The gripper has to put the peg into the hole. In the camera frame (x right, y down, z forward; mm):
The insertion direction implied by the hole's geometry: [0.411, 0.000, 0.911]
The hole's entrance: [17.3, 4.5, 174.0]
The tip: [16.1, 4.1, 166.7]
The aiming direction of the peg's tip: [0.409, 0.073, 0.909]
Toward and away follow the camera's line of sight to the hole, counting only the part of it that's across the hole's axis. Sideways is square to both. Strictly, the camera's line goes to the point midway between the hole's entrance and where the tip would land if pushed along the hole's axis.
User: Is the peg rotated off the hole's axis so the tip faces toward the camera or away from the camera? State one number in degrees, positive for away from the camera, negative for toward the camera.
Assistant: 0.4
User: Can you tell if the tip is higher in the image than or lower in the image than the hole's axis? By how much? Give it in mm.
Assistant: 0.2 mm higher
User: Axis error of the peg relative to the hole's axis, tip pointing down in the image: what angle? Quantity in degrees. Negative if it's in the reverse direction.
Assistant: 4.1
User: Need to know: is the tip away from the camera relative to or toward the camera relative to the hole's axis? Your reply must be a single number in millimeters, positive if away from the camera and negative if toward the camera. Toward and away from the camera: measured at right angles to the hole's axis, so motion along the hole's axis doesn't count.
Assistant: -1.9
